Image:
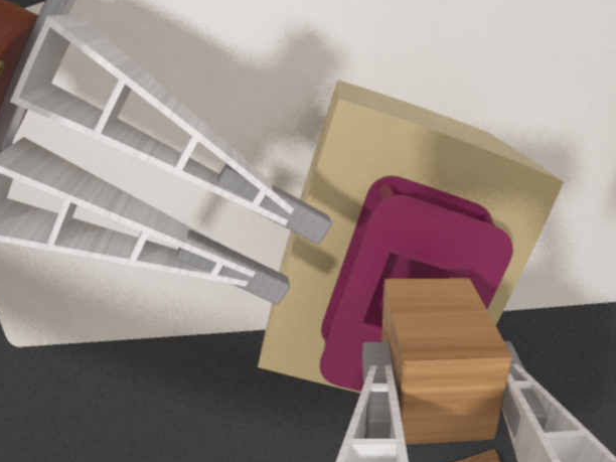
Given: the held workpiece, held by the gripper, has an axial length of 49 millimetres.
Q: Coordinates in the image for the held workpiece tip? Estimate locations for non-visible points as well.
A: (424, 315)

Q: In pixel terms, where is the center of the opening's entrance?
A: (414, 300)

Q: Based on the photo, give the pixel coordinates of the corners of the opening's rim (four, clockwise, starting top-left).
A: (389, 253), (466, 276), (435, 343), (362, 323)

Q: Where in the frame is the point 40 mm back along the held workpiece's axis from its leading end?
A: (446, 384)

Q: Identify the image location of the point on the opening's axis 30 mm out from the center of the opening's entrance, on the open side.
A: (425, 342)

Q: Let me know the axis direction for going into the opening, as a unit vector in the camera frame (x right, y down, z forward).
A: [-0.01, -0.48, 0.88]

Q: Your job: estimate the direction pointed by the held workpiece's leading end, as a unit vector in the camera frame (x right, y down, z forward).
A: [-0.03, -0.49, 0.87]

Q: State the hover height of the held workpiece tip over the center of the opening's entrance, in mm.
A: 17.0 mm

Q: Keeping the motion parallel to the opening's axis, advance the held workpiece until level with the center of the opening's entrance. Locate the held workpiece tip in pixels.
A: (417, 293)

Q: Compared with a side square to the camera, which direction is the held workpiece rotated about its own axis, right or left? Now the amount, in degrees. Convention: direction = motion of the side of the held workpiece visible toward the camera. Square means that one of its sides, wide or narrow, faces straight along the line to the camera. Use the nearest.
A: Right, 20 deg

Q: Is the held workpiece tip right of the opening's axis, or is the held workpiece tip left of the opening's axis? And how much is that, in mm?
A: Right, 2.0 mm

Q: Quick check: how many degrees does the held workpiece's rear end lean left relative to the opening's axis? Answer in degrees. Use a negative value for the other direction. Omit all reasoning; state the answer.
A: -1

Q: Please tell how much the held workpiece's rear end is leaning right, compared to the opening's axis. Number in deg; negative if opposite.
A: +1

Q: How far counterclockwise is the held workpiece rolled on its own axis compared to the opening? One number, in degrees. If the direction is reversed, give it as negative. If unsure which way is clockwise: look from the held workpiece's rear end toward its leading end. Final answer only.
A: +18

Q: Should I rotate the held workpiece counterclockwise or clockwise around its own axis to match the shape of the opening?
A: Clockwise

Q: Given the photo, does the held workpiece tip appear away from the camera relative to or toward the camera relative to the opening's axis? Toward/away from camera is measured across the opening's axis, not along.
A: Toward

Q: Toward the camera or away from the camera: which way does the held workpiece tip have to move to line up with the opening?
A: Away

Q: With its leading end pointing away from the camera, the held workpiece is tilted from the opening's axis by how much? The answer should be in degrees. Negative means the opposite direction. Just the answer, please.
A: -1

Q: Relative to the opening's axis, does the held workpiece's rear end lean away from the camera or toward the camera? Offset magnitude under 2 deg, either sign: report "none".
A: none

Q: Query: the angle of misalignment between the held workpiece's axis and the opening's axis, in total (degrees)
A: 1 deg
